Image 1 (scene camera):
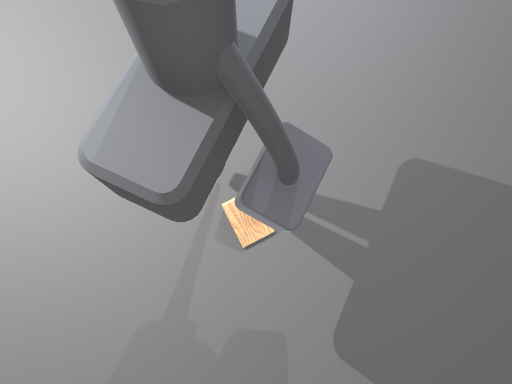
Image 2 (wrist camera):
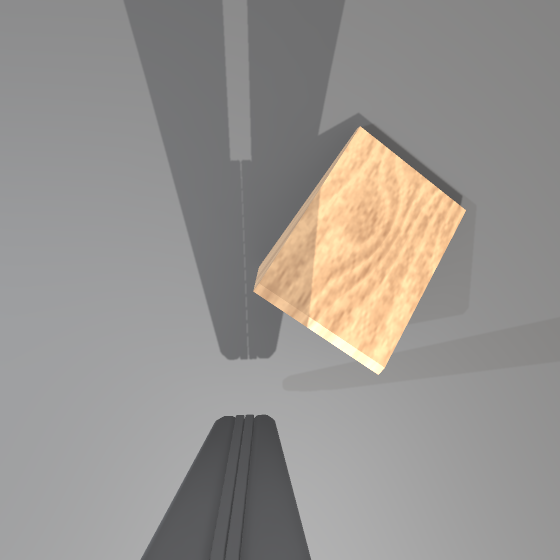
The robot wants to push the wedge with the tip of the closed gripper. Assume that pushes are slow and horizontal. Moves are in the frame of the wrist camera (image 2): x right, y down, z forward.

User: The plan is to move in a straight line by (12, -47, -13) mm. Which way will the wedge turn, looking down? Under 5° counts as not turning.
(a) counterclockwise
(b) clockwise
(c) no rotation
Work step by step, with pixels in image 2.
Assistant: The push goes from (245, 422) to (299, 218).
In image 2, it goes mostly up.
The center of mass is at (350, 261). Projected to the push's height, it's at (355, 266).
The push's line passes left of the center of mass.
Pushing up, left of the center of mass, turns it clockwise.
Answer: b

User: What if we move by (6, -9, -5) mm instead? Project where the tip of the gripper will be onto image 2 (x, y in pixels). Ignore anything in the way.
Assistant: (268, 392)
